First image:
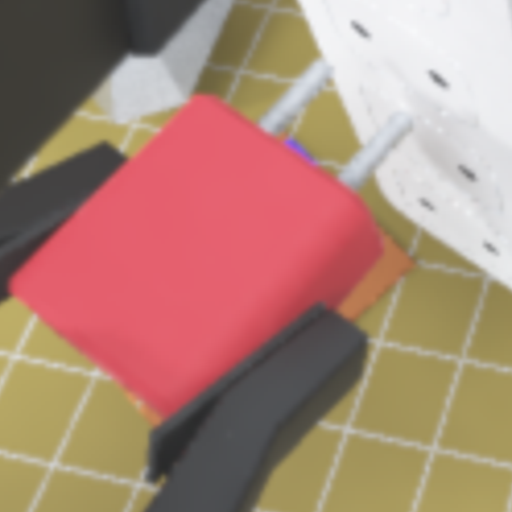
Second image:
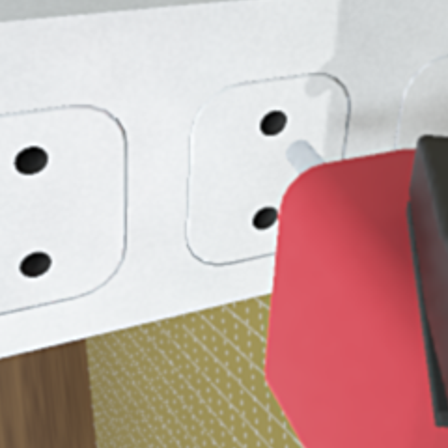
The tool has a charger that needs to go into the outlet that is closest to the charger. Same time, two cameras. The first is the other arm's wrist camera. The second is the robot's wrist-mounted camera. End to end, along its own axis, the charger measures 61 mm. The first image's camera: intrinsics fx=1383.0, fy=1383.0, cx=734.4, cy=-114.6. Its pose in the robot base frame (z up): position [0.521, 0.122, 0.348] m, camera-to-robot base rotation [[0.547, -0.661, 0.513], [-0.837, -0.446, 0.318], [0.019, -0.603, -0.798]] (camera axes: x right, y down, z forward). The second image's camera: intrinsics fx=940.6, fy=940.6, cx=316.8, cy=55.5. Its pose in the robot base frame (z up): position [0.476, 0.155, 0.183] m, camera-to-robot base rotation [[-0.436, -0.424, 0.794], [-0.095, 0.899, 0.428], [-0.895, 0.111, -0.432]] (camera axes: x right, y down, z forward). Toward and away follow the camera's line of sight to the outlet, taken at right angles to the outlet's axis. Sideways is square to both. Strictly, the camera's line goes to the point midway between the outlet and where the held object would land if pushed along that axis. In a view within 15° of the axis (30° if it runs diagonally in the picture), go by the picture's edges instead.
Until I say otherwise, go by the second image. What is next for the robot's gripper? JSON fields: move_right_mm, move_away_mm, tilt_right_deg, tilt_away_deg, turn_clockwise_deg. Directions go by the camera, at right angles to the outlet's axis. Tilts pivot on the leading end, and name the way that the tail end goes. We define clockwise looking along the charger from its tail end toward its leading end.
{"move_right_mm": -0.1, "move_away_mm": 0.0, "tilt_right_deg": 0, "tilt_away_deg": 0, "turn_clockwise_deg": 0}
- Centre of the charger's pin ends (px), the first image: [366, 91]
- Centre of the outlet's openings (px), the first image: [399, 54]
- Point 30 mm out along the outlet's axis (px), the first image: [283, 179]
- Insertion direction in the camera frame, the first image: [0.55, -0.66, 0.51]
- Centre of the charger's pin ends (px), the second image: [291, 200]
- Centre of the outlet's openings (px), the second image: [269, 172]
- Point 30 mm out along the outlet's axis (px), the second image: [351, 280]
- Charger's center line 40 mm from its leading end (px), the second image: [421, 369]
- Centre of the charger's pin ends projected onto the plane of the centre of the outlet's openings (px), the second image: [270, 171]
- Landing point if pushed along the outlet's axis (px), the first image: [399, 55]
